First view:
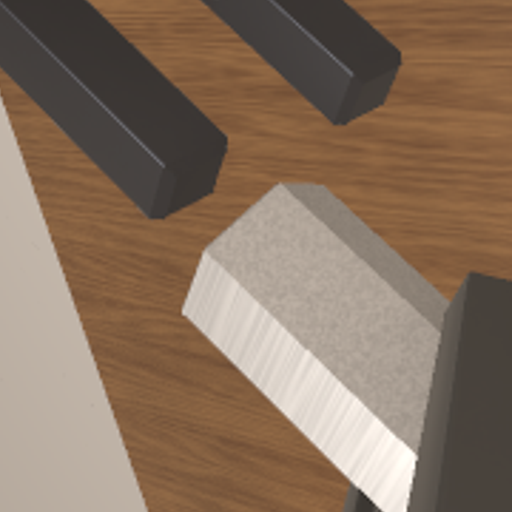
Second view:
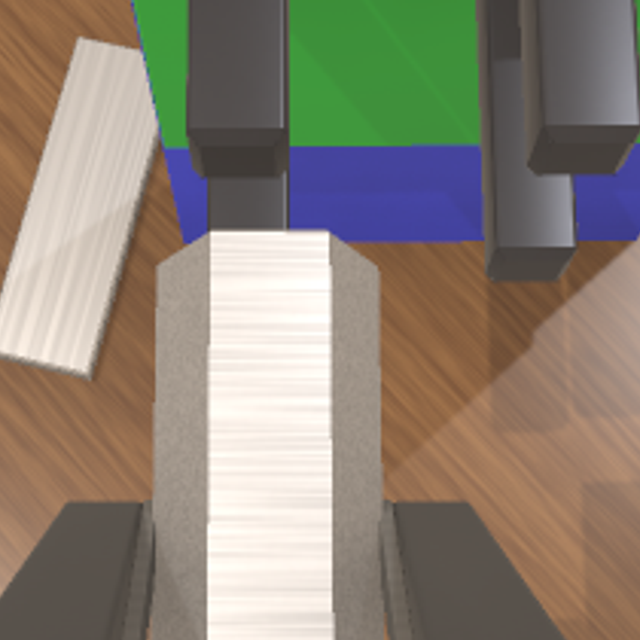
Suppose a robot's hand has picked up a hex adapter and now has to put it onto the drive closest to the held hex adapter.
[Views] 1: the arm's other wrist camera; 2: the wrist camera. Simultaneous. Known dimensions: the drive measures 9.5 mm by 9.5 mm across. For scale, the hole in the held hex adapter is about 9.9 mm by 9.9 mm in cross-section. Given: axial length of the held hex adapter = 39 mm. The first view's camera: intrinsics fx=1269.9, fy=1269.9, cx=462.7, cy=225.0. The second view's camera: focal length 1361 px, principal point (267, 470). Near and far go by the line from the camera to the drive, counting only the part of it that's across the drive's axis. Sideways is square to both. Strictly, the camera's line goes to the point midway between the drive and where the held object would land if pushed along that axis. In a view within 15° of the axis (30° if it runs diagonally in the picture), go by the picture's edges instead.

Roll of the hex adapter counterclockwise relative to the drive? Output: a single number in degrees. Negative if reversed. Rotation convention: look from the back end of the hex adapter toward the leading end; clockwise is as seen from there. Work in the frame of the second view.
-2
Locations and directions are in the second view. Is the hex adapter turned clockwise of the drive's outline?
Yes.
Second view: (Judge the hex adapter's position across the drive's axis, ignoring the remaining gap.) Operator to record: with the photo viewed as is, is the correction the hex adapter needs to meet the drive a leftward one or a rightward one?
Leftward
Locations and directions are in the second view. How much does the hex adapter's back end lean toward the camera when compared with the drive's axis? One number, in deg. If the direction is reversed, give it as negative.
-1
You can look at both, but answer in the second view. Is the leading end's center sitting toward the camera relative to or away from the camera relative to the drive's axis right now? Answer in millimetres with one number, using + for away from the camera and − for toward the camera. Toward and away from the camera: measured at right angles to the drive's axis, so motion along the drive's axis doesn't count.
-2.7
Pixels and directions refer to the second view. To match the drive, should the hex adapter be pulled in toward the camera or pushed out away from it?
Pushed out
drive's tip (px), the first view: (195, 185)
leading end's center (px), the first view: (251, 245)
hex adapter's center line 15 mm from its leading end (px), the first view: (350, 339)
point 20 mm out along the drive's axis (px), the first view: (316, 305)
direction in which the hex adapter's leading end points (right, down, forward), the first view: [-0.72, -0.65, 0.23]
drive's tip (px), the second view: (238, 162)
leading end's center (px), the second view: (267, 263)
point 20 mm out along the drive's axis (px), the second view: (237, 362)
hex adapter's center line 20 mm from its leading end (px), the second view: (267, 476)
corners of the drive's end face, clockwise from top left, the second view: (194, 144), (279, 143), (280, 179), (200, 180)
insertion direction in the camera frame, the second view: [0.00, -0.98, 0.21]
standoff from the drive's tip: 11.3 mm
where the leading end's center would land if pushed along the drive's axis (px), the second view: (267, 150)
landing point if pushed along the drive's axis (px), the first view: (182, 176)
